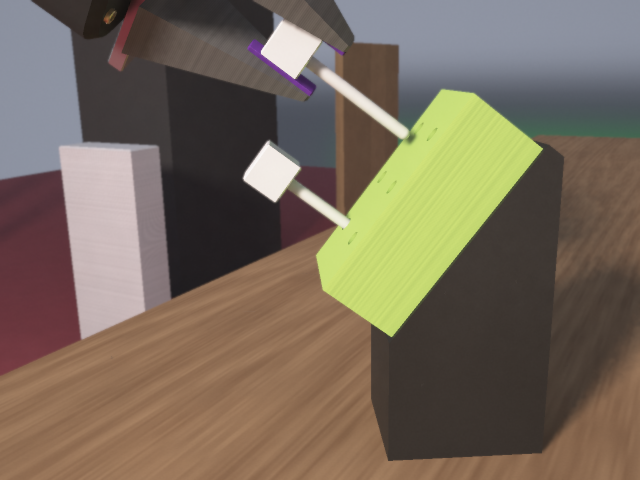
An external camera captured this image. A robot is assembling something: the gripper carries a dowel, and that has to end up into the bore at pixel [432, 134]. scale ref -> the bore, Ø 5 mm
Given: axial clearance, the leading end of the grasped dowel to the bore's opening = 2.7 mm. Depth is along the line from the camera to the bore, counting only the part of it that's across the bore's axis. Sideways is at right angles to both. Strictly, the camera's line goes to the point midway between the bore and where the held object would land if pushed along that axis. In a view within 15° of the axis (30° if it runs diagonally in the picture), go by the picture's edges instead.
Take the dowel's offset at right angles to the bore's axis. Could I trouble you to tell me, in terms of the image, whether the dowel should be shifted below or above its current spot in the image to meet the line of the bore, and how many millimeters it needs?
Above, 5.2 mm
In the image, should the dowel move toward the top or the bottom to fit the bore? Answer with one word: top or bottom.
top
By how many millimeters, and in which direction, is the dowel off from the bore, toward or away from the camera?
12.9 mm away from the camera
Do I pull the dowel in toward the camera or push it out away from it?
Pull it in toward the camera, 12.9 mm.
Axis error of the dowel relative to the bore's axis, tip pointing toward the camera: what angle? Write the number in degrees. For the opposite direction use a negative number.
0
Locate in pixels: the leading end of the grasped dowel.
[408, 136]
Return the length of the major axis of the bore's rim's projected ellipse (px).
17 px
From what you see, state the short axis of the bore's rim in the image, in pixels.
4 px
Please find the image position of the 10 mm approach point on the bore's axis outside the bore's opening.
[406, 114]
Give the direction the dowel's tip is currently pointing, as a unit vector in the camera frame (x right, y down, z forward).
[0.80, 0.56, 0.20]
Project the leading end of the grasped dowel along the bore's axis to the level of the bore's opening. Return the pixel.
[414, 141]
